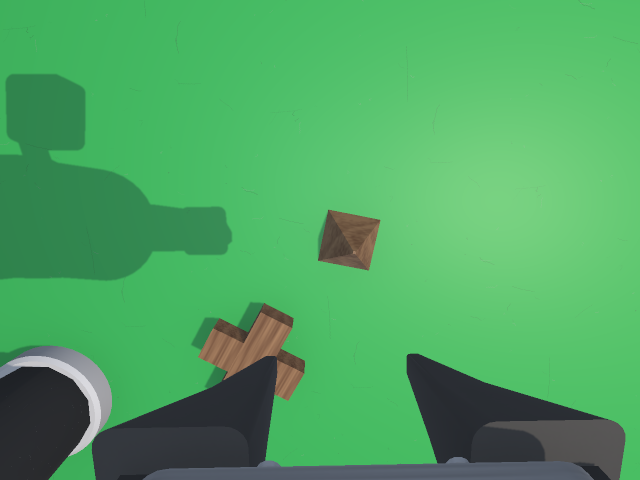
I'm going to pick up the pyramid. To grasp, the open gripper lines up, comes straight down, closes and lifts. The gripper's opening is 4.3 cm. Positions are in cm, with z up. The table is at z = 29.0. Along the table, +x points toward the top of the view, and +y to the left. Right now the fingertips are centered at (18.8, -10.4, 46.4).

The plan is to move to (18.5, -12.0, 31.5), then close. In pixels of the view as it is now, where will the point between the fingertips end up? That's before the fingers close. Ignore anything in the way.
(349, 263)

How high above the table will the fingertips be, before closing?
2.5 cm

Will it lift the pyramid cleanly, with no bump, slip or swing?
No
